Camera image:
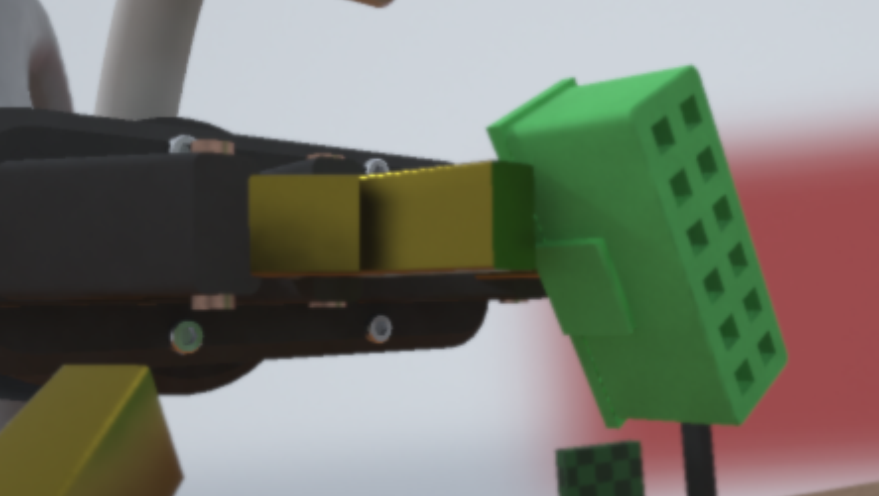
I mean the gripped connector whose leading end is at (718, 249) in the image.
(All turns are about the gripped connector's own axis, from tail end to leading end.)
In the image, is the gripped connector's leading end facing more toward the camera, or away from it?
Toward

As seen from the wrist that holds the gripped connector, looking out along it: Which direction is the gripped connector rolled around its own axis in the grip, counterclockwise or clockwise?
Clockwise
